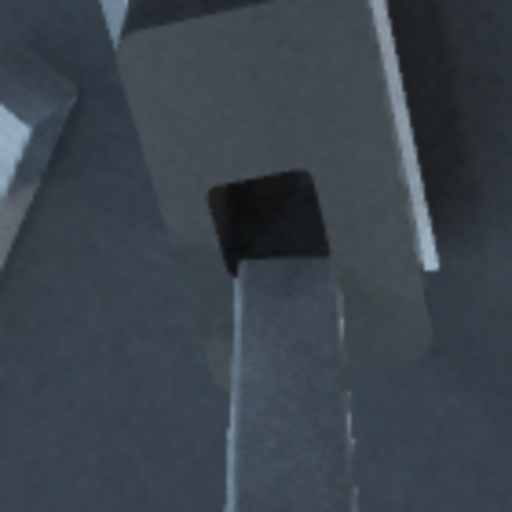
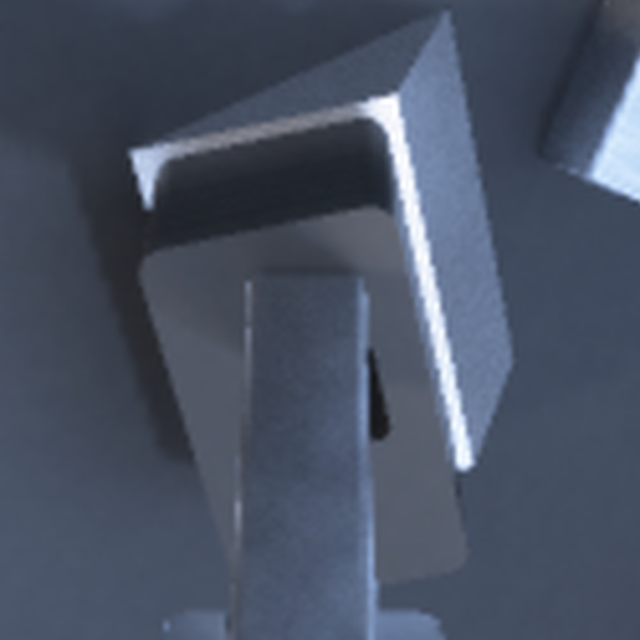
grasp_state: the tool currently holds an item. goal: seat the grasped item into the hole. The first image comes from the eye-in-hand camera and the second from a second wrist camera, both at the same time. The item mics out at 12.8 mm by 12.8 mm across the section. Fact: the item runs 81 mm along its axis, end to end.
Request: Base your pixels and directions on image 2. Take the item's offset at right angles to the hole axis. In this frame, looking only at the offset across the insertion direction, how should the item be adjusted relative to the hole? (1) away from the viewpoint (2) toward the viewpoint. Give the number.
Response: 1
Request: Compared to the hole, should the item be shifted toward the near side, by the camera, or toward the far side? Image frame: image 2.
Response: Toward the far side, 11 mm.
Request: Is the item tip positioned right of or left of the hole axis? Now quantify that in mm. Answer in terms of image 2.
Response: left, 2 mm
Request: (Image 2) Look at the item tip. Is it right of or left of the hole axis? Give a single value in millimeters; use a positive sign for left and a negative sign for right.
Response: 2
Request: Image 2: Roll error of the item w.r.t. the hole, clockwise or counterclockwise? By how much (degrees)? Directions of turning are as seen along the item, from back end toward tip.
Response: clockwise, 13°
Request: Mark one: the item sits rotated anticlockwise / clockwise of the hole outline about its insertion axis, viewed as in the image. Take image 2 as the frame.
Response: clockwise
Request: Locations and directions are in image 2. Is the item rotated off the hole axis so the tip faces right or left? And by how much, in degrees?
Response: right, 1°
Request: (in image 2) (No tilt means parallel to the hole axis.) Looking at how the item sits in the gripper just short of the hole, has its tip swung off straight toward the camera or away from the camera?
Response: Its tip has swung 4° toward the camera.
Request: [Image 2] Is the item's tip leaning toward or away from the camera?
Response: It's leaning toward the camera.
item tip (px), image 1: [288, 304]
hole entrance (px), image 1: [269, 225]
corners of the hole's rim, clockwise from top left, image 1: [203, 188], [310, 166], [333, 260], [230, 280]
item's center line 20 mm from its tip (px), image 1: [289, 382]
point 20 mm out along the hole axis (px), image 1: [267, 308]
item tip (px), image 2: [306, 321]
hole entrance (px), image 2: [326, 401]
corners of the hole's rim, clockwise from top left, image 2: [258, 364], [371, 342], [393, 437], [284, 458]
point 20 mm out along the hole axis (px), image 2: [328, 498]
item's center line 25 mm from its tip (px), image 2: [305, 454]
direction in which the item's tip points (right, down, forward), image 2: [0.01, -0.62, 0.79]
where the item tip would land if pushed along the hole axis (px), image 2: [306, 318]
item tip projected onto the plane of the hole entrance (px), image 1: [288, 301]
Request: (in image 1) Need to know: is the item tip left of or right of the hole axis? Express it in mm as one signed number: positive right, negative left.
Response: 3
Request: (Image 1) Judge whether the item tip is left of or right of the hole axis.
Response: right
